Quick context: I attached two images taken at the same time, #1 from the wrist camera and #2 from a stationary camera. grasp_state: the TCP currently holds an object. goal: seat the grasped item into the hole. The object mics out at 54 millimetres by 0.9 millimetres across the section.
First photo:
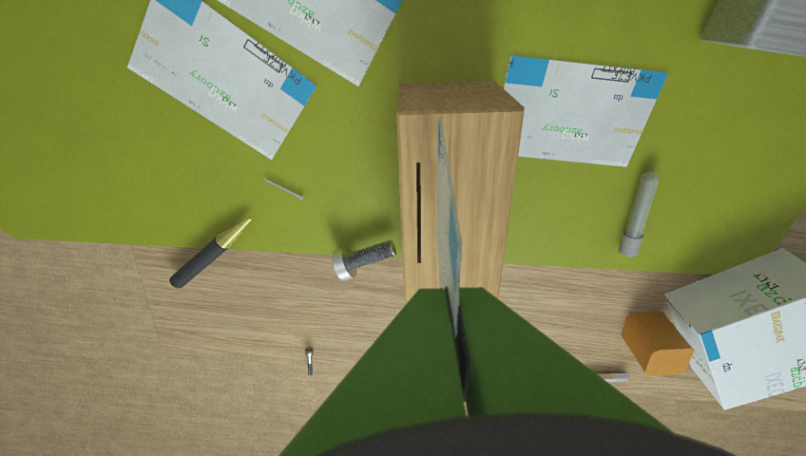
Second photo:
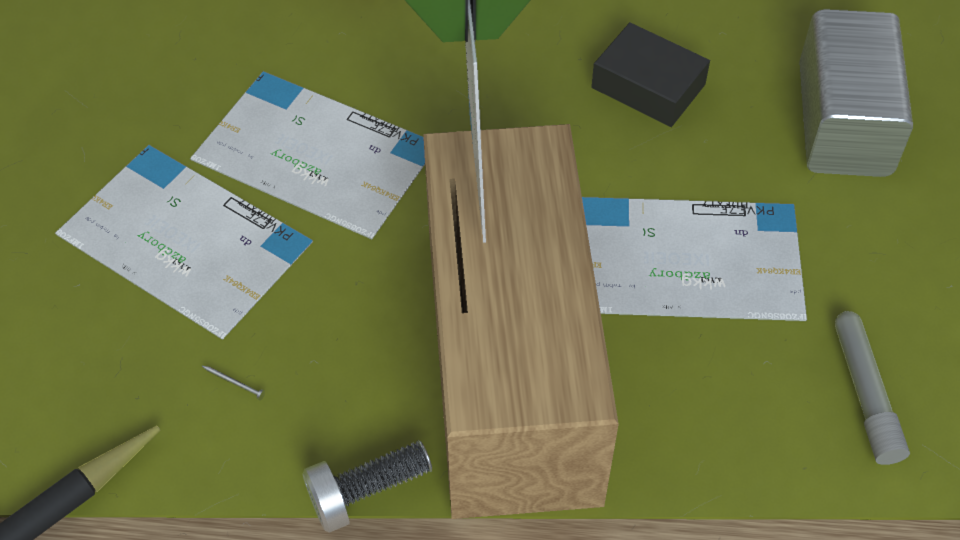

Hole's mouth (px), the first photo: (418,216)
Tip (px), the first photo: (438,181)
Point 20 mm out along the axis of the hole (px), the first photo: (420,240)
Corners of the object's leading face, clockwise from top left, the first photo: (438,121), (440,121), (438,231), (436,231)
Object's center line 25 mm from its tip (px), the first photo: (441,210)
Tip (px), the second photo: (477,177)
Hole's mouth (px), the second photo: (458,243)
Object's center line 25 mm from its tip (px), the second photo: (474,130)
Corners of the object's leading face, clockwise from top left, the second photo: (470,119), (472,119), (485,239), (482,239)
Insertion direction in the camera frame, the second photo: [0.01, 0.57, 0.82]
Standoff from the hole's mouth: 7.3 mm
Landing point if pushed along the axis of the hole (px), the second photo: (477,190)
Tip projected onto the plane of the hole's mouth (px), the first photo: (437,174)
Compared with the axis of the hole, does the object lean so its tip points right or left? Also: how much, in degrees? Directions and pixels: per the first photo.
1.8 degrees right
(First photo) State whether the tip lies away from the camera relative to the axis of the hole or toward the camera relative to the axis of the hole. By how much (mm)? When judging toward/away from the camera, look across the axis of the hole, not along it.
20.6 mm toward
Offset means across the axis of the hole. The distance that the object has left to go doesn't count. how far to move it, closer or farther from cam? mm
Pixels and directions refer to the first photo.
farther, 20.6 mm
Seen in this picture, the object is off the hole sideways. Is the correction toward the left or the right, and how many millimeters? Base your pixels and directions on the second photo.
Toward the left, 6.9 mm
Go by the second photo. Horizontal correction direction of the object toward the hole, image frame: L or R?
L
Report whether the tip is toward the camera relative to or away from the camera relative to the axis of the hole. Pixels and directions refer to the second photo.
Away
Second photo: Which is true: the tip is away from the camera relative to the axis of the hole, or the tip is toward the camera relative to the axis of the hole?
Away
